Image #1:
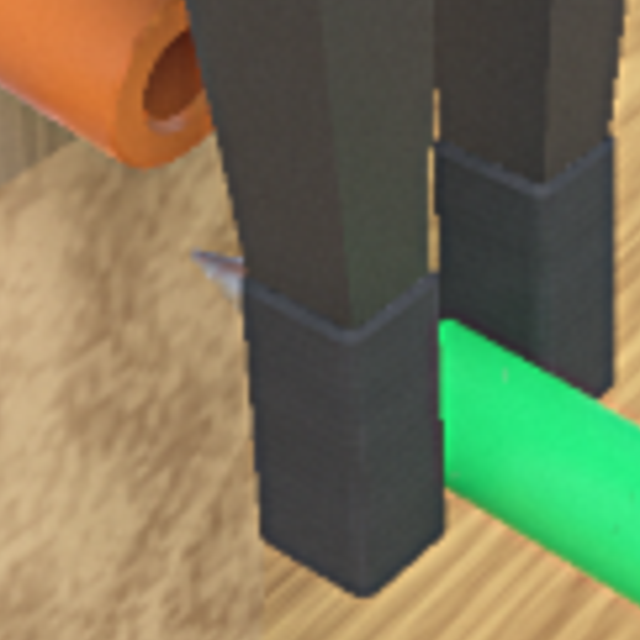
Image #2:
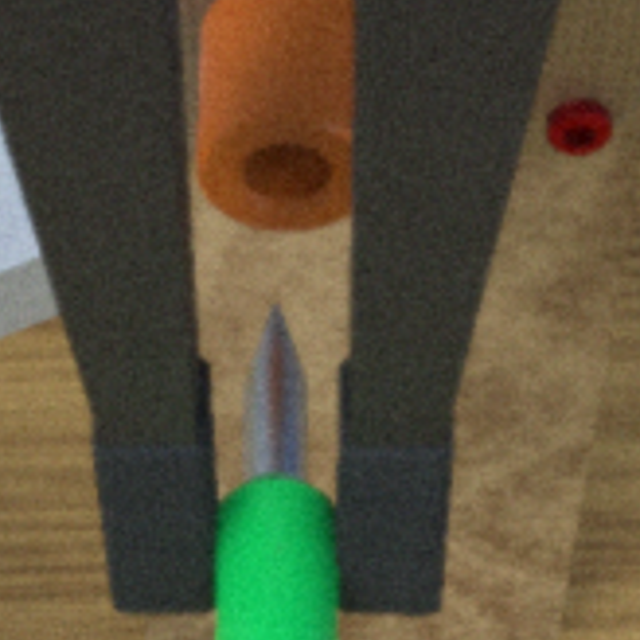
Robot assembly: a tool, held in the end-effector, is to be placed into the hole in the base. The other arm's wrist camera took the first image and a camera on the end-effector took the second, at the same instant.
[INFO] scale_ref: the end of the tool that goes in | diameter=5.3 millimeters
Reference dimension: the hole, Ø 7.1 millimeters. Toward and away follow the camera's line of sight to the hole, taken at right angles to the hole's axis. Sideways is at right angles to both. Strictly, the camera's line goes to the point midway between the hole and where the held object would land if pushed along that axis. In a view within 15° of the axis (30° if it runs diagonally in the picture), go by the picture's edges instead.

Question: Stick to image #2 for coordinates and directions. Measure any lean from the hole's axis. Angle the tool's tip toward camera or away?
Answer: toward
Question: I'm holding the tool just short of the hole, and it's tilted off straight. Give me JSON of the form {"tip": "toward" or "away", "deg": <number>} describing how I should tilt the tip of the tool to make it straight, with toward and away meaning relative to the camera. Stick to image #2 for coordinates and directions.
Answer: {"tip": "toward", "deg": 2}
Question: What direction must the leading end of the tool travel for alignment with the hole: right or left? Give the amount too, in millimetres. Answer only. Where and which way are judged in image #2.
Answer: 0.7 mm right
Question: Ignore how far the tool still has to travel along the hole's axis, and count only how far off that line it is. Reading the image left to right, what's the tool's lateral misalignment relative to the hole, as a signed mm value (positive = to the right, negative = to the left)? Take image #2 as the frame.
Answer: -0.7 mm
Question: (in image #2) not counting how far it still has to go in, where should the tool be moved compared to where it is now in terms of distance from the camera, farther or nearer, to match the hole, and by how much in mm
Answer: nearer, 14.0 mm
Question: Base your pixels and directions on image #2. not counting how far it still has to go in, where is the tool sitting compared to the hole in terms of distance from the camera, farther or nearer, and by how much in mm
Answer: farther, 14.0 mm
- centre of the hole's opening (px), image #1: (185, 78)
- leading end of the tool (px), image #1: (194, 254)
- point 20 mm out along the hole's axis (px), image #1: (412, 212)
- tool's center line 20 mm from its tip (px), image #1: (417, 384)
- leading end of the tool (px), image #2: (275, 306)
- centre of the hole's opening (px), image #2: (286, 179)
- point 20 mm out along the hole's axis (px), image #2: (283, 395)
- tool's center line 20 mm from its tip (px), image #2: (276, 509)
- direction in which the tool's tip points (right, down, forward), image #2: [-0.01, -0.91, 0.41]
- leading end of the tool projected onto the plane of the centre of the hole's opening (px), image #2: (276, 285)
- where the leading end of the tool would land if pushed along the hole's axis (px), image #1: (173, 240)
